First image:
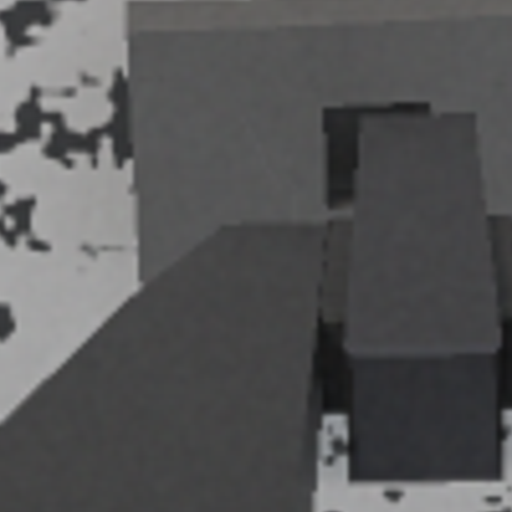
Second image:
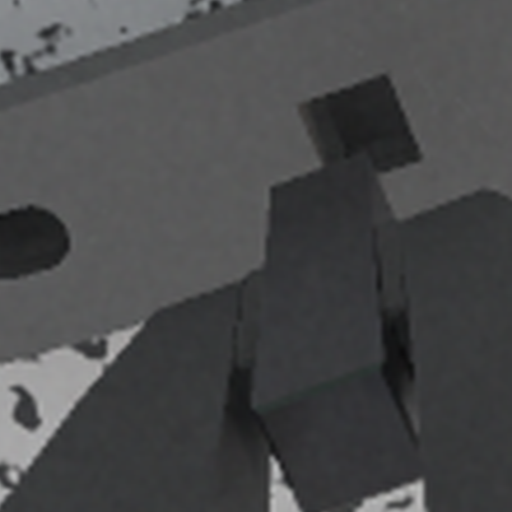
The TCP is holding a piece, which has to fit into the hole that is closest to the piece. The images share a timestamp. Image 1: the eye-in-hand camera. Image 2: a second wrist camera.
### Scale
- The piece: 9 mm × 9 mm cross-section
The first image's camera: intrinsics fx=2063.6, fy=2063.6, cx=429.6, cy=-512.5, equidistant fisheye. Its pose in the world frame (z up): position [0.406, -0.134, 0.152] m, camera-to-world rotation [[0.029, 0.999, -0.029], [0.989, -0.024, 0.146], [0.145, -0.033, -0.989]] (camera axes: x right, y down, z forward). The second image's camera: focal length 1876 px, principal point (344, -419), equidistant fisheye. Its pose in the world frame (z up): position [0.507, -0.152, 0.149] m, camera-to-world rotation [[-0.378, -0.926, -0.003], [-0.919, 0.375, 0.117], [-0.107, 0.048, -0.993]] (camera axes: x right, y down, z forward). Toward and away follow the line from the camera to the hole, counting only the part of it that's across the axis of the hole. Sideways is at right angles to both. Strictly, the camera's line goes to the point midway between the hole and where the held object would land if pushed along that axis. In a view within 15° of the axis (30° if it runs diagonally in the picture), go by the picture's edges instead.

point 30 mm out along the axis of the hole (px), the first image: (429, 272)

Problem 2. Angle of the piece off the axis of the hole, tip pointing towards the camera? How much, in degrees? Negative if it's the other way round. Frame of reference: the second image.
-5
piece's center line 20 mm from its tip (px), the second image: (339, 291)
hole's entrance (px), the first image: (378, 155)
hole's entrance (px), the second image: (359, 132)

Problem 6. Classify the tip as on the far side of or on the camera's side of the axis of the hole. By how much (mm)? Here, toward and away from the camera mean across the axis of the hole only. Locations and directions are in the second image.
far side, 3 mm
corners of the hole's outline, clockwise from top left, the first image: (322, 107), (431, 101), (433, 203), (326, 209)

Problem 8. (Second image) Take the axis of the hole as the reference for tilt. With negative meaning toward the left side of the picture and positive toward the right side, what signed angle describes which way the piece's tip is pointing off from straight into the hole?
-6°

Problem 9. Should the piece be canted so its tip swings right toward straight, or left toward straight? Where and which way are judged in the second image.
Right
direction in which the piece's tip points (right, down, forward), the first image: [-0.01, 0.02, 1.00]
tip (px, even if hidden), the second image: (337, 211)
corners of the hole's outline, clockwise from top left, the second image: (295, 104), (387, 72), (424, 159), (332, 190)
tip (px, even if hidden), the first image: (419, 166)
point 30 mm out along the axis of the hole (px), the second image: (321, 257)
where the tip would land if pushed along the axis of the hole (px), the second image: (352, 163)
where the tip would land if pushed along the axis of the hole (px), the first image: (399, 125)
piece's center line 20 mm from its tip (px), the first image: (421, 251)
